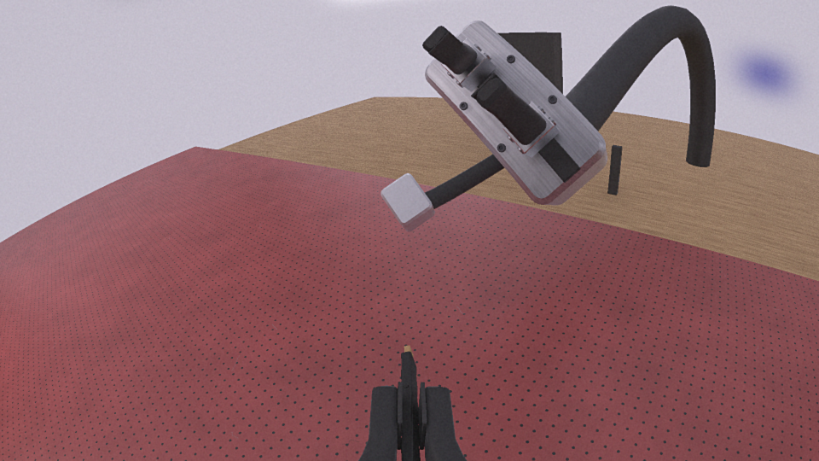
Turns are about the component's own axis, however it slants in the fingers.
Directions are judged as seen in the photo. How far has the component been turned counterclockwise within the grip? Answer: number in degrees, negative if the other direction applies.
17

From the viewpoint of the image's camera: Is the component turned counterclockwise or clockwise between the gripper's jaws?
Counterclockwise

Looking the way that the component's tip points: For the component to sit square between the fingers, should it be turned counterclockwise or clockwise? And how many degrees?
17 deg clockwise
